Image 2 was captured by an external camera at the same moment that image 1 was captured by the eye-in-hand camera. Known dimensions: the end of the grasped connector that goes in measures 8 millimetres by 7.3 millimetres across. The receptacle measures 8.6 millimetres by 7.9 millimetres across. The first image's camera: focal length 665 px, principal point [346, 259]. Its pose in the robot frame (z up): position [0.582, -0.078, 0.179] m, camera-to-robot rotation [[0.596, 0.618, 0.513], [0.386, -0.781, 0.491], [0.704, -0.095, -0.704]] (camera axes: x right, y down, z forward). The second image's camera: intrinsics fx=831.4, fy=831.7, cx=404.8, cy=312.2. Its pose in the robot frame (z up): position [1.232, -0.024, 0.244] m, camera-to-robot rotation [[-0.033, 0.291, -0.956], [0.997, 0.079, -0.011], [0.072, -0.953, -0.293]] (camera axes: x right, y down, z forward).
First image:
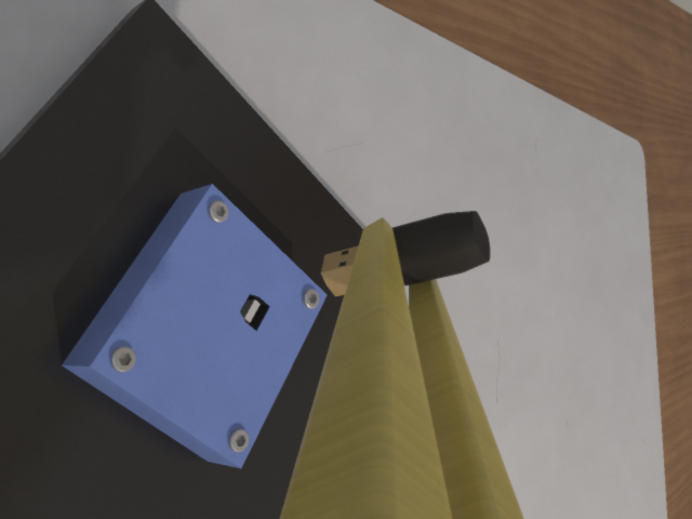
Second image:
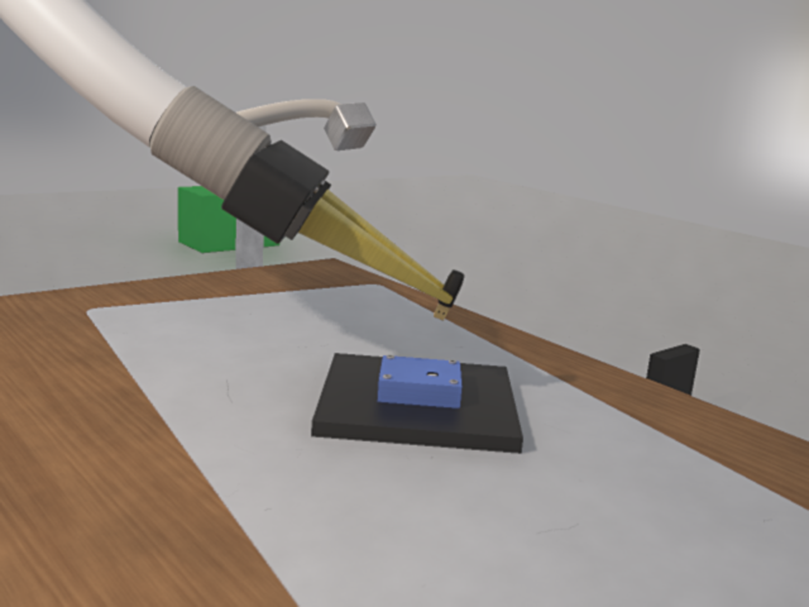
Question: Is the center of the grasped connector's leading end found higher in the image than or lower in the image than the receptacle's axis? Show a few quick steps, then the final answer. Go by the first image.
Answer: Tip at [329, 273], receptacle at [254, 310]
Gap along the axis ≈ 39.9 mm
Pushed straight in, it lands at [229, 285]
Its miss has a component of 27.4 px up in the image
Scale that way ≈ 3.61 px/mm
Offset = 27.4 / 3.61 = 7.6 mm
Answer: higher

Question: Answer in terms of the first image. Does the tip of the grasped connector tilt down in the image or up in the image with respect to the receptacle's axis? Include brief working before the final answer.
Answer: Tip at [329, 273]
30 mm back along its center line: [451, 243]
If it were straight, that would be at [432, 262]
The difference has a component of 18.1 px up in the image
At about 4.85 px/mm, that's 18.1 / 4.85 = 3.7 mm
Its rear end leans asin(3.7 / 30) = 7° that way, so its tip points down in the image
Answer: down

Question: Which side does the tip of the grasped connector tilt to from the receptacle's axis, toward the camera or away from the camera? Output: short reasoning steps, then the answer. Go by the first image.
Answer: If it were straight, the grasped connector would be seen about 44° from end-on
It's seen about 63° from end-on
Its rear end leans 63 - 44 = 19° away from the camera, so its tip points toward the camera
Answer: toward

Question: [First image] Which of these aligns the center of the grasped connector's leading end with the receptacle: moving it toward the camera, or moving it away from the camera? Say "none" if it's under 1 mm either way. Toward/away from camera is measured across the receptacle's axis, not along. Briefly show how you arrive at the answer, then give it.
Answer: The first image: tip at [329, 273], receptacle at [254, 310]
The second image: tip at [438, 316], receptacle at [432, 373]
Let g be the gap along the axis, d the offset away from the first image's camera, and s the offset downward in the first image
s ≈ -7.6 mm
In the first image it looks 17.8 mm out along the axis: 0.6 g + 0.8 d + 0.03 s = 17.8
In the second image it looks 41.0 mm out along the axis: 0.93 g - 0.27 d - 0.24 s = 41.0
Solving: g = 40.0 mm, d = -7.4 mm
Answer: away

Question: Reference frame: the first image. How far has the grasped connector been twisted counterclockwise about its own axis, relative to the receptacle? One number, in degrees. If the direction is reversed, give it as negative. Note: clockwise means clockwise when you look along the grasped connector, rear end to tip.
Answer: 0
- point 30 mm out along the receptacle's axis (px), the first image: [327, 305]
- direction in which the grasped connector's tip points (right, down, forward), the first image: [-0.87, 0.22, 0.43]
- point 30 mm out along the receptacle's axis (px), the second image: [436, 334]
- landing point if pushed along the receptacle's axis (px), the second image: [433, 368]

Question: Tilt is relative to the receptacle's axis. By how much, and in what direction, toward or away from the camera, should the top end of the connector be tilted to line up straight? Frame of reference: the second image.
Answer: 9° away from the camera

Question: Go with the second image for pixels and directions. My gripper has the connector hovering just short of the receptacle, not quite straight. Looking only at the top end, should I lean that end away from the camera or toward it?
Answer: Away from the camera.
